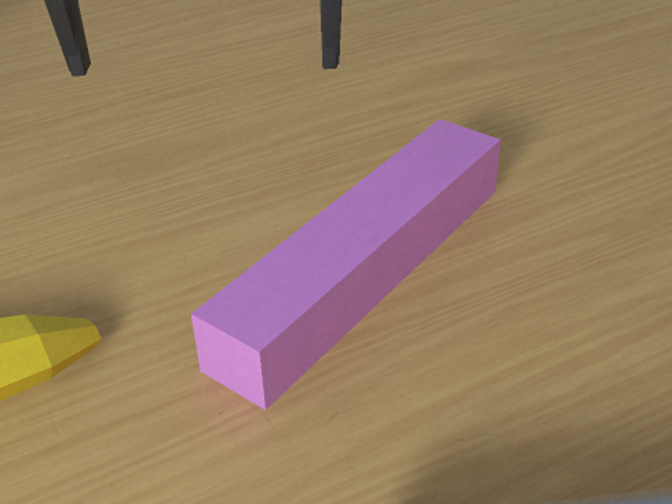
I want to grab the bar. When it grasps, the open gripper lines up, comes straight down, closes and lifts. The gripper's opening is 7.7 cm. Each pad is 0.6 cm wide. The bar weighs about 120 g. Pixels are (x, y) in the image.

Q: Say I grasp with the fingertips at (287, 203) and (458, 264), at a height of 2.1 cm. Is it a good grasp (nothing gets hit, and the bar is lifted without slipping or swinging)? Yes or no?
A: Yes
